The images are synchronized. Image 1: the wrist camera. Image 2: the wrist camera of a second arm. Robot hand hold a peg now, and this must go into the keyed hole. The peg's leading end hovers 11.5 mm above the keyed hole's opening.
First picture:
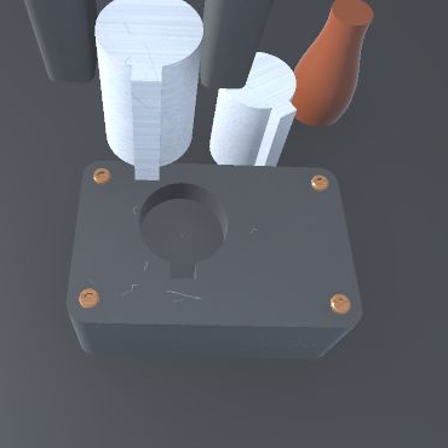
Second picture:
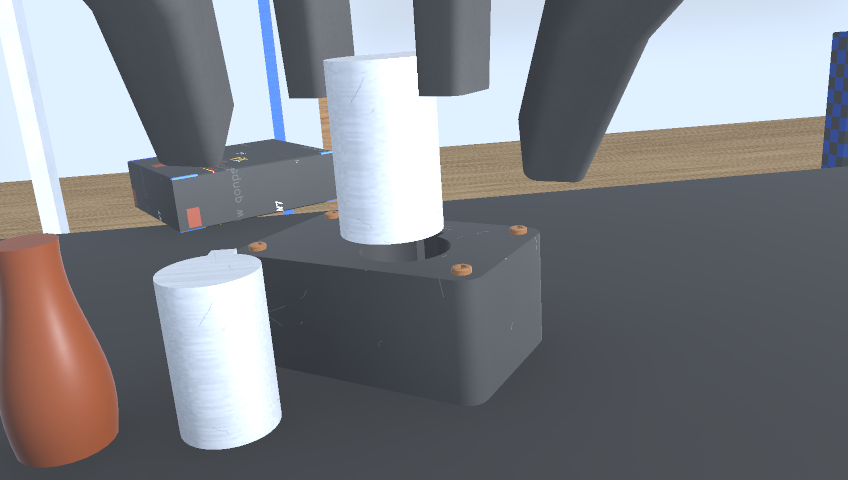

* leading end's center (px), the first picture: (149, 131)
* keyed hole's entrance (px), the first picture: (183, 221)
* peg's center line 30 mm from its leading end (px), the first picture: (149, 52)
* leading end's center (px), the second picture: (392, 229)
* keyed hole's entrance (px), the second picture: (405, 247)
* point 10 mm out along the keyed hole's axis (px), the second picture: (402, 210)
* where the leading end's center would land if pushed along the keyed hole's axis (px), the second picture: (396, 277)
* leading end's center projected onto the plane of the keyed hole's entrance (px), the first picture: (149, 154)
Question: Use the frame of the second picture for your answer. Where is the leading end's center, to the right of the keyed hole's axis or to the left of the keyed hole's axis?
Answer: left
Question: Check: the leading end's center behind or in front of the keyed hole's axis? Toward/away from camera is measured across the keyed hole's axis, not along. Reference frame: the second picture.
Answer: in front
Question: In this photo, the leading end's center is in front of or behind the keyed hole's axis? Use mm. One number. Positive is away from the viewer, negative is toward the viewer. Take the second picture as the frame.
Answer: -22.8
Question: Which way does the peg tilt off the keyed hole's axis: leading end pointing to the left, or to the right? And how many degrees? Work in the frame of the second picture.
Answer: left, 0.1°
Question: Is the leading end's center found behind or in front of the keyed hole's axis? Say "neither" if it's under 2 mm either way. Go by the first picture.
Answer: behind
